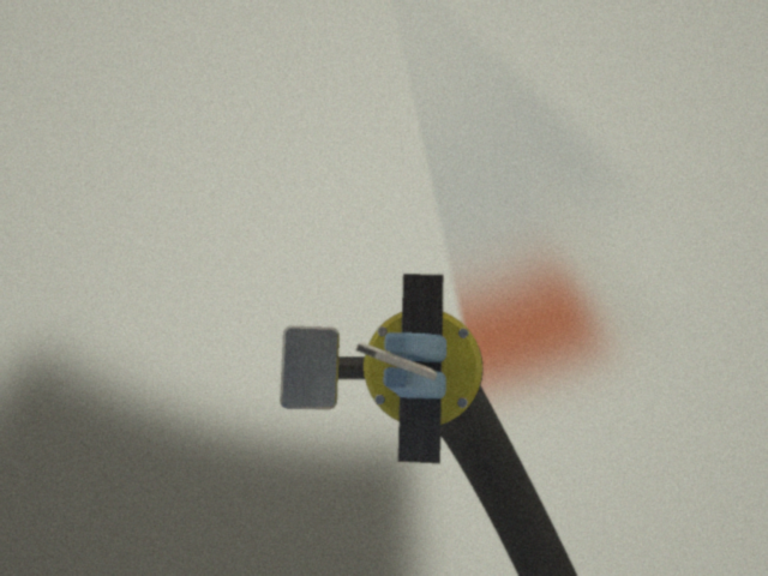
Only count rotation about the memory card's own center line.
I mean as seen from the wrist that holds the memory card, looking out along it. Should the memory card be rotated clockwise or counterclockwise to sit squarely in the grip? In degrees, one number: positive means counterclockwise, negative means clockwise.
-19

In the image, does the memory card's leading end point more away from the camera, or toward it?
toward

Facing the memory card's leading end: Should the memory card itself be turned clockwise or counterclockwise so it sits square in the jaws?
counterclockwise
